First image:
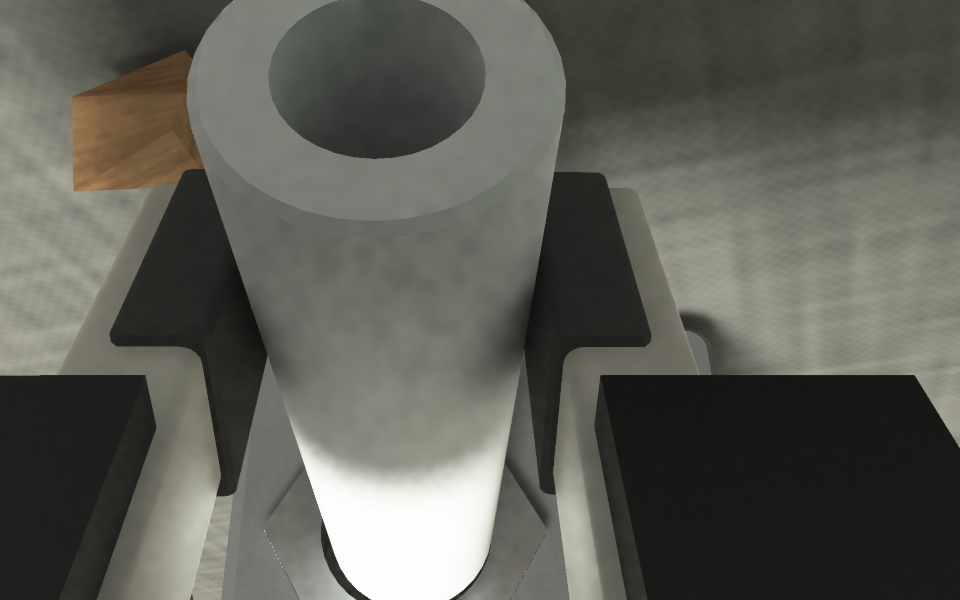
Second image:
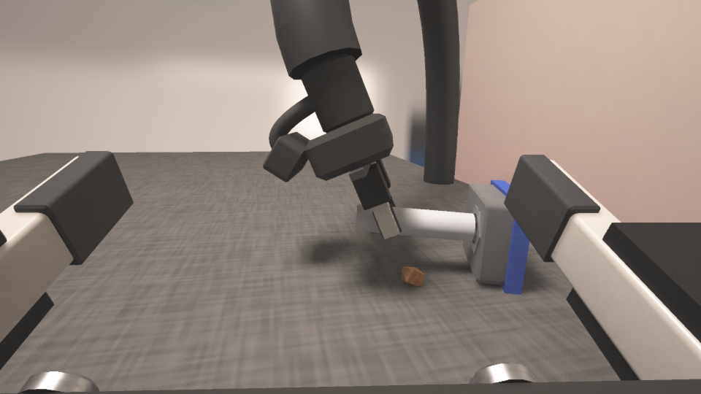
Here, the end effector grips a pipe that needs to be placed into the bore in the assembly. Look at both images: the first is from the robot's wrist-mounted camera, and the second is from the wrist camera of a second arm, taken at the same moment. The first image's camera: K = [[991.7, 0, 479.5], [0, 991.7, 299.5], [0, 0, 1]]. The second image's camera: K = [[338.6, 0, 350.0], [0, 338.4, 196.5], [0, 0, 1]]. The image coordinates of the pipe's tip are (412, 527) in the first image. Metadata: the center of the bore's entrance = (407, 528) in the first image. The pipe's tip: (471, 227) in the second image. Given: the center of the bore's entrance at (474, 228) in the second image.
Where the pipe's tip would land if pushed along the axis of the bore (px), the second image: (474, 227)
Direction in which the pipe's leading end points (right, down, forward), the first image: [-0.04, 0.49, 0.87]
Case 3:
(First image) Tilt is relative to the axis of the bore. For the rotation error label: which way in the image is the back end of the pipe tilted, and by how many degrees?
Left, 3°
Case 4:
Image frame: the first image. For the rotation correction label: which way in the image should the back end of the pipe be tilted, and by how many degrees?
Right, 3°
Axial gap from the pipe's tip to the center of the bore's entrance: 2.3 mm
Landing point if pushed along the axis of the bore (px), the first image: (411, 532)
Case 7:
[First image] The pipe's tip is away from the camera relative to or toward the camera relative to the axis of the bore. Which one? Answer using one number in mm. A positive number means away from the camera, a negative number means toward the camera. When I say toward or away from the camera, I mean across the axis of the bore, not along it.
-0.5
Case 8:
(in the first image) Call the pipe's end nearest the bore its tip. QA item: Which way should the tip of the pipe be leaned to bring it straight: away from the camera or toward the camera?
The tip should be leaned 2° toward the camera.
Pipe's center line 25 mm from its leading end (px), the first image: (407, 468)
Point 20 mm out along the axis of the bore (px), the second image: (449, 226)
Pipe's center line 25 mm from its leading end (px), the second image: (440, 224)
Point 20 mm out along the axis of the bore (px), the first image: (412, 478)
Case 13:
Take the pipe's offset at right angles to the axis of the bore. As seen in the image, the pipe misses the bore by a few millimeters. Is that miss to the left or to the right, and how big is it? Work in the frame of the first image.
To the right, 0.7 mm
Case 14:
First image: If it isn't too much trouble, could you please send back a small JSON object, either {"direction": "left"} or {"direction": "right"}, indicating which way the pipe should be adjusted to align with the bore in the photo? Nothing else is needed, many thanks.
{"direction": "left"}
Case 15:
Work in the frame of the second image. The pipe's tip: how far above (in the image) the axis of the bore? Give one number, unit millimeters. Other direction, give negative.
0.8
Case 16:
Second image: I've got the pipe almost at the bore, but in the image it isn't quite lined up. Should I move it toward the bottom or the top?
bottom
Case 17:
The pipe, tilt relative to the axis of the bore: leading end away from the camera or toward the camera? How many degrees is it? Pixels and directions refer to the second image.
Away, 4°
